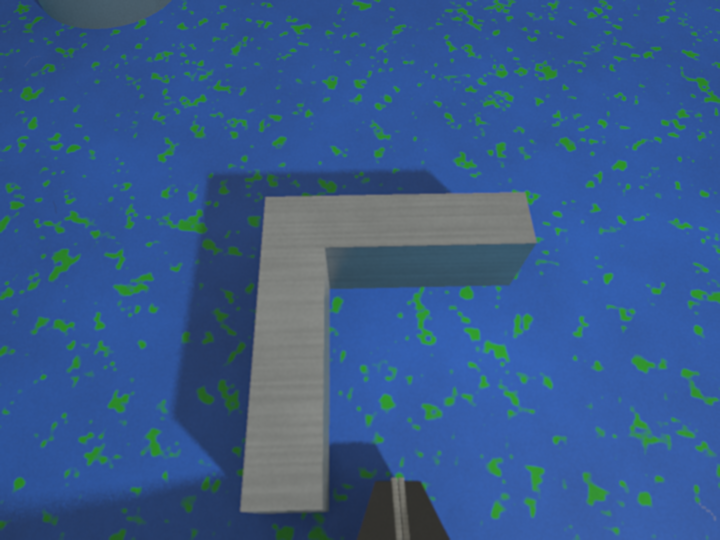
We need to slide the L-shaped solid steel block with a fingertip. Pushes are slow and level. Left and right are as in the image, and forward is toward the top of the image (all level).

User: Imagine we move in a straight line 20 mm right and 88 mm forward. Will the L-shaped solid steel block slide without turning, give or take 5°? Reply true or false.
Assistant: false

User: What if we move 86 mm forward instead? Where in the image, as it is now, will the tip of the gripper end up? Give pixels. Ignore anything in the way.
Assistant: (387, 214)
